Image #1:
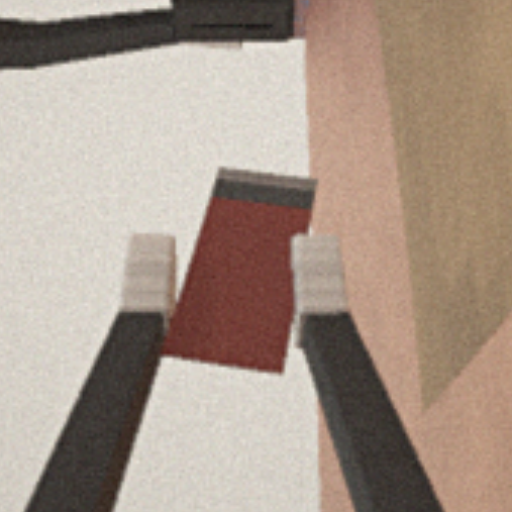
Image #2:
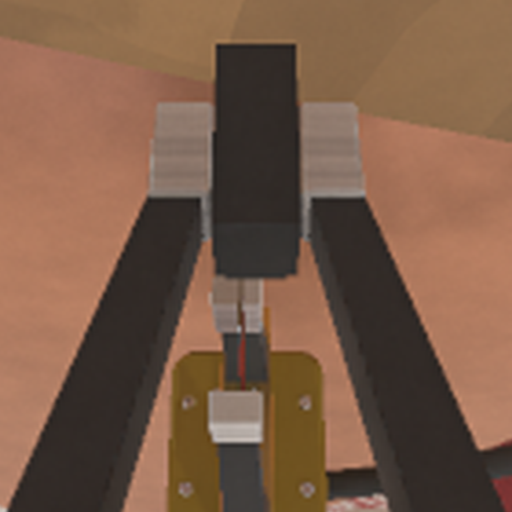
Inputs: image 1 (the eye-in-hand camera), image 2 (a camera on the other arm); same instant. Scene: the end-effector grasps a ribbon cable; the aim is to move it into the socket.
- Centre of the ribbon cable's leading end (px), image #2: (240, 286)
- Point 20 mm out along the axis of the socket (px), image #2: (256, 247)
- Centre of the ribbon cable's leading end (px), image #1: (268, 174)

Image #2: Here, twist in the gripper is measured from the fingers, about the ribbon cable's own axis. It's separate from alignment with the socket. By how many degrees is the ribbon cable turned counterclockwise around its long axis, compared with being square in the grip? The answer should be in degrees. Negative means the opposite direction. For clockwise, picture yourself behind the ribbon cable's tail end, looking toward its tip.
1
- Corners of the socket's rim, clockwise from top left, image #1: (192, 24), (273, 25), (273, 28), (192, 28)
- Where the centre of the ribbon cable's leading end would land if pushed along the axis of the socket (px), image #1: (262, 37)
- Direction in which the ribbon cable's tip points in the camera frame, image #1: [0.17, -0.63, 0.76]
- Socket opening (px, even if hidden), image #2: (256, 199)
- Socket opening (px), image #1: (232, 26)
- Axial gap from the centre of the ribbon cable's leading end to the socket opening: 58 mm
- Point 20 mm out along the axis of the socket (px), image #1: (232, 65)
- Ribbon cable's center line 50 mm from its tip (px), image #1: (224, 353)

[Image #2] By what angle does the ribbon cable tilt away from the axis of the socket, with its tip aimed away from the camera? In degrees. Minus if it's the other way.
11

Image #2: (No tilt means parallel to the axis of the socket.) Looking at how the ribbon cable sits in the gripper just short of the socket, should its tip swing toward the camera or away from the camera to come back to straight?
Its tip should swing 11° toward the camera.
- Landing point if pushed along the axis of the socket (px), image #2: (236, 161)

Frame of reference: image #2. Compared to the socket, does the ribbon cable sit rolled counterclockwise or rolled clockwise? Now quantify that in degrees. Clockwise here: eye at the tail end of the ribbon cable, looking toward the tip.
Counterclockwise, 1 degree

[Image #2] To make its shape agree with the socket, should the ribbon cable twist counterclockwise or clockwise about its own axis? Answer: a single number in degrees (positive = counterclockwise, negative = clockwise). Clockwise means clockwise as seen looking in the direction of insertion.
-1
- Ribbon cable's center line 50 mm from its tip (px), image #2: (243, 383)

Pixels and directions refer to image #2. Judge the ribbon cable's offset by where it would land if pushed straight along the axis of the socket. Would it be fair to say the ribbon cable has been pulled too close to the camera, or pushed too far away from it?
pushed
